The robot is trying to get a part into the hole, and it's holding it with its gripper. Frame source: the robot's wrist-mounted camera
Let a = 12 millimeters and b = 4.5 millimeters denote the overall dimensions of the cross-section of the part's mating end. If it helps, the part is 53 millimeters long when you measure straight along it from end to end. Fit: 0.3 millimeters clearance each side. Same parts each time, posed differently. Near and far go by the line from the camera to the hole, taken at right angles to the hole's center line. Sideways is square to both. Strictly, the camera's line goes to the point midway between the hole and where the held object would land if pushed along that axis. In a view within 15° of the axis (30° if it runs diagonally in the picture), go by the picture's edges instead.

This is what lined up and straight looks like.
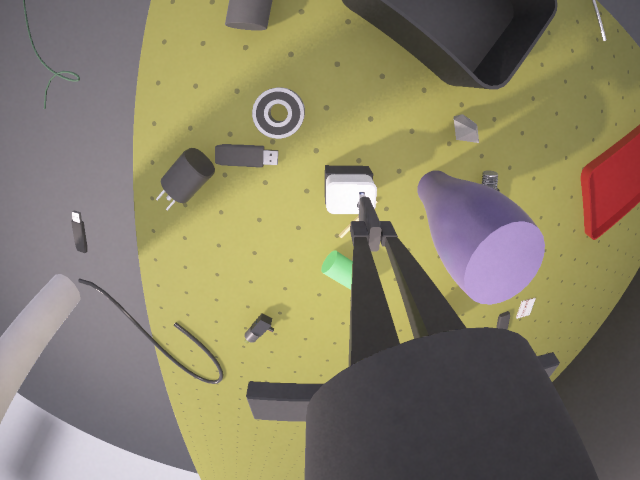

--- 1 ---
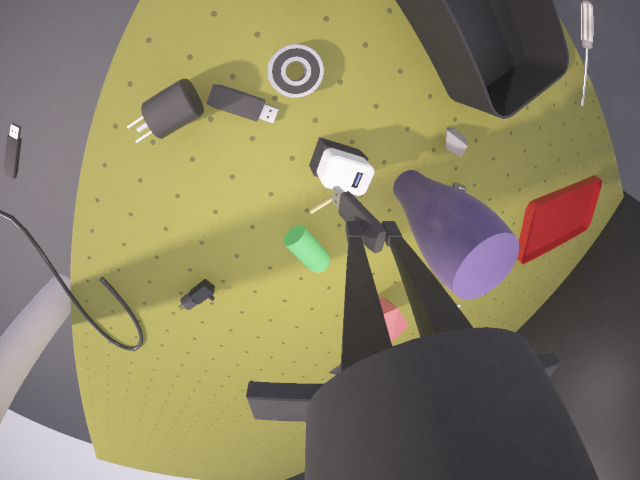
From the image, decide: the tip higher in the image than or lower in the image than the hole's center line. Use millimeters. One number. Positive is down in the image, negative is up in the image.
3
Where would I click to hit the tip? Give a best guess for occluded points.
[335, 193]
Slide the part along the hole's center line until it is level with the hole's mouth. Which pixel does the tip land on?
[331, 186]
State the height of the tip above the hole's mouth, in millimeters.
12 mm

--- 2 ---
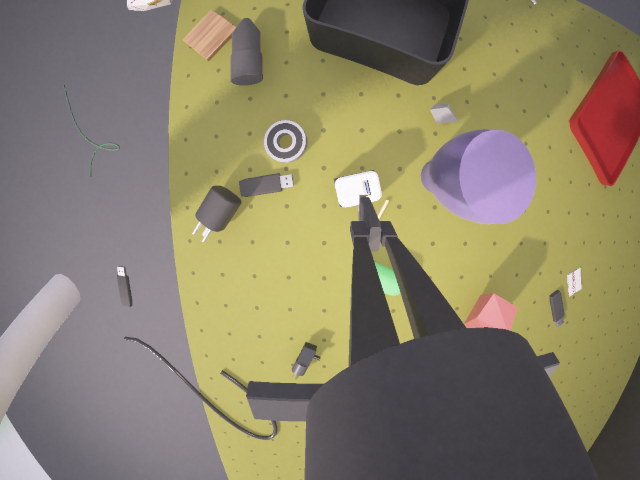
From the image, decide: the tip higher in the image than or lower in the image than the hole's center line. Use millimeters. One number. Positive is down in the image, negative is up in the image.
9
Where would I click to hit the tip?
[361, 202]
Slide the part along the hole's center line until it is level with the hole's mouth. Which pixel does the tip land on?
[359, 199]
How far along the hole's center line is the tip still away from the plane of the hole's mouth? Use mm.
Hard to tell from nearly end-on: roughly 18 to 43 mm. A side view would settle it.

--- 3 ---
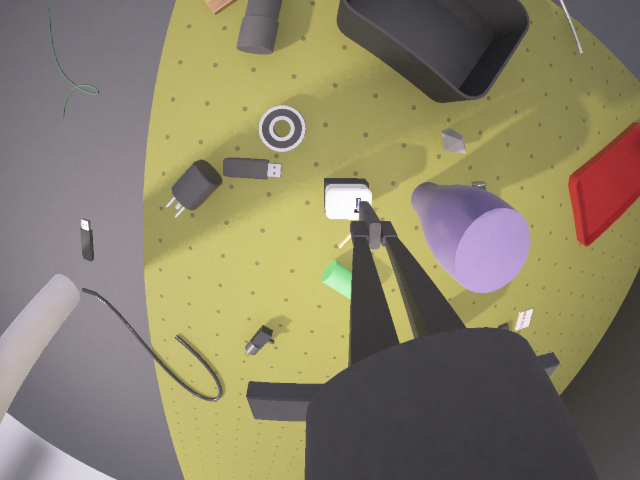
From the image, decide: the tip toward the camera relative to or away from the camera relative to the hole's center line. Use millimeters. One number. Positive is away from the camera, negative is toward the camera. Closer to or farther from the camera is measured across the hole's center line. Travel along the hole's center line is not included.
-3
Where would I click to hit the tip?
[361, 208]
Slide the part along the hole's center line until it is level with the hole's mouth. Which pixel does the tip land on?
[357, 201]
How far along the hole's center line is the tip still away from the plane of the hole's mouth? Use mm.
Hard to tell at this size: roughly 7 to 31 mm. A closer look would help.

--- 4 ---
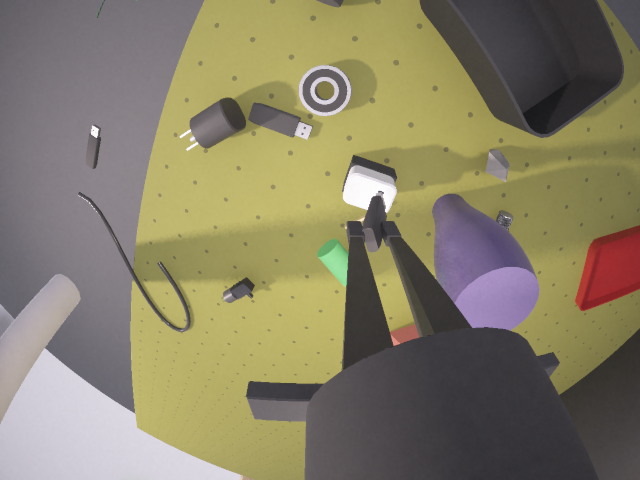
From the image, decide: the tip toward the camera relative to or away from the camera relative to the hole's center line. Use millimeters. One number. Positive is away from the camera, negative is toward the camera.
-1
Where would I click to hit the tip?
[381, 200]
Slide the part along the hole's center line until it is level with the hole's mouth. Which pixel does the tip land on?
[380, 197]
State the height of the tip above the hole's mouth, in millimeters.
5 mm

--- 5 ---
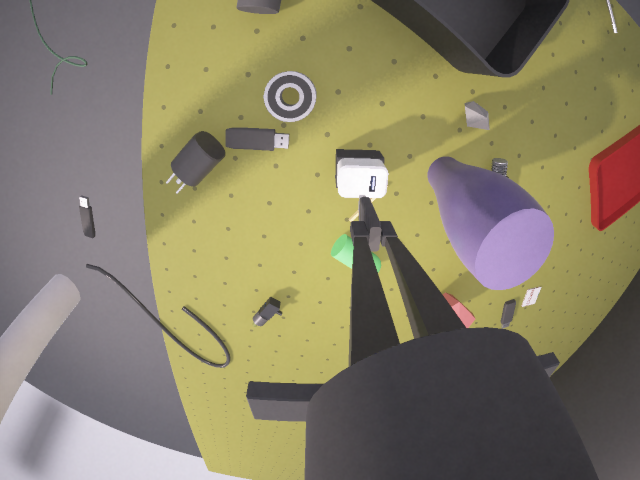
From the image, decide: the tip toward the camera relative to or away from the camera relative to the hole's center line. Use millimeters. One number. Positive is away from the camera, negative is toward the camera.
7
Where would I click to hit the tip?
[361, 202]
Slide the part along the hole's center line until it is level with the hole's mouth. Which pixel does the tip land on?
[360, 196]
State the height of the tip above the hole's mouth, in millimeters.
9 mm

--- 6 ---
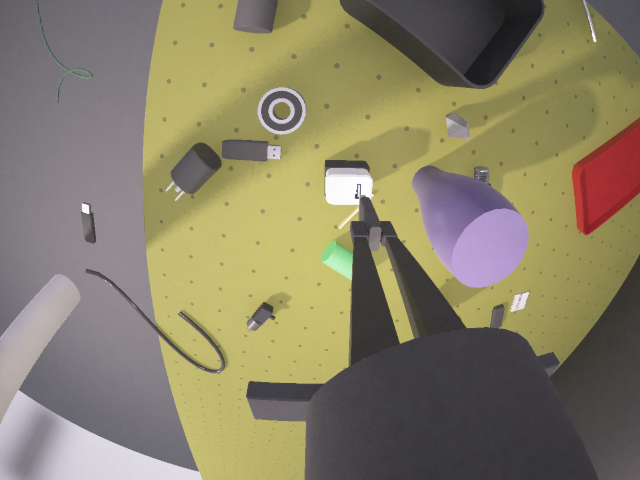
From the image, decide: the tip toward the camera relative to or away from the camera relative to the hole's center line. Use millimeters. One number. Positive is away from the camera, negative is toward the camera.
0
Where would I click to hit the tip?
[361, 202]
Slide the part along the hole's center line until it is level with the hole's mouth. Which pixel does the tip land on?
[358, 191]
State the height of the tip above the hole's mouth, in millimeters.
22 mm

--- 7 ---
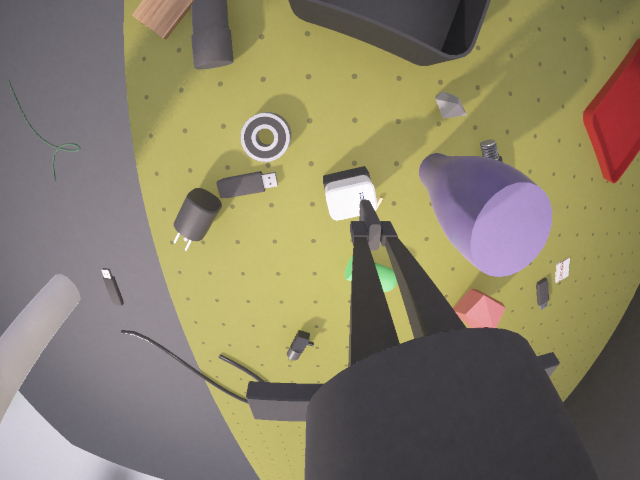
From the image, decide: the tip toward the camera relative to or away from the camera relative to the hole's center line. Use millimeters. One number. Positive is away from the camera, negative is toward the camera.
2
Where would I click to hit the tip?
[362, 206]
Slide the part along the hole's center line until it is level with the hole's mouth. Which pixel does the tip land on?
[361, 203]
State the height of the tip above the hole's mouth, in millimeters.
6 mm
